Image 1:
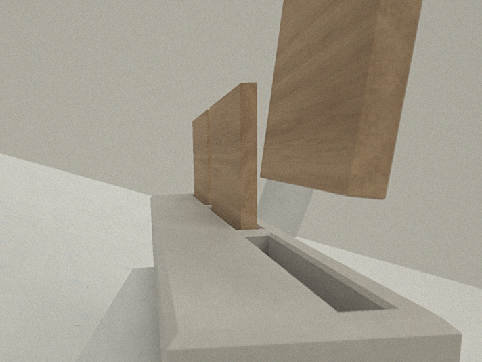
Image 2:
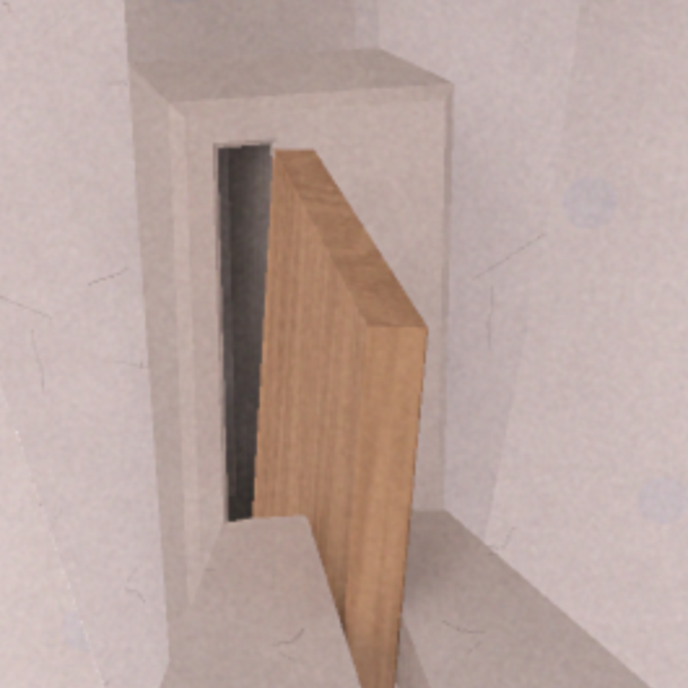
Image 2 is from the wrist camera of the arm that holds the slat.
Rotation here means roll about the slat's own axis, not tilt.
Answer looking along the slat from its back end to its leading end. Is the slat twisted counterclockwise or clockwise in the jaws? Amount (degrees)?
clockwise, 4°
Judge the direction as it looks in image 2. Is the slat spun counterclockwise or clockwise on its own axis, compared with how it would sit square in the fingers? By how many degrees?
clockwise, 4°
